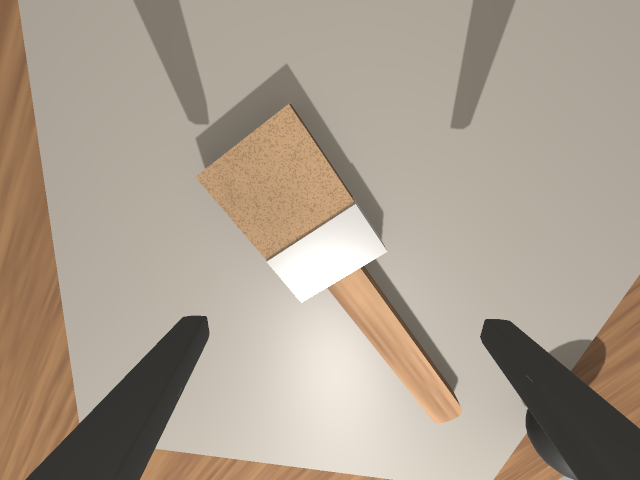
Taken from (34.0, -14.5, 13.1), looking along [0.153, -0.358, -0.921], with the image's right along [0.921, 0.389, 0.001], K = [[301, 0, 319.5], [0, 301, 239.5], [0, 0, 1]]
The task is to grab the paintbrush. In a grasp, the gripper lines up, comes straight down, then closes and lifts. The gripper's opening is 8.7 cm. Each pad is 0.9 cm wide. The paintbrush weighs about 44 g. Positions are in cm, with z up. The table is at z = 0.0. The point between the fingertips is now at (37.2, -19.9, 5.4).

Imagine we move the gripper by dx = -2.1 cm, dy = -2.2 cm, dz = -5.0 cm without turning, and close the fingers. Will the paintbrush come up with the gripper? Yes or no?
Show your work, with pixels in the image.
Open fingertips: (188, 278) and (367, 281)
Their height above the table: 0.4 cm
Way in: a finger hits the paintbrush at (370, 296).
Answer: No
